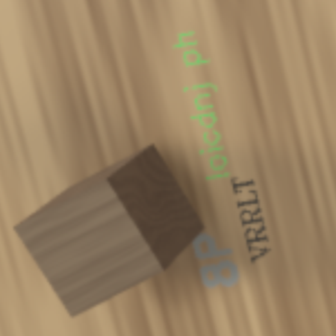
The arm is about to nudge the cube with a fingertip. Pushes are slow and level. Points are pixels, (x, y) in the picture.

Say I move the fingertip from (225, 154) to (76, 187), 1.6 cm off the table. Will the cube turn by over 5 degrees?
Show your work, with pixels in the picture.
In the picture, it goes mostly left.
The center of mass is at (113, 227). Projected to the push's height, it's at (104, 236).
The push's line passes above the center of mass.
Pushing left, above the center of mass, turns it counterclockwise.
Answer: Yes
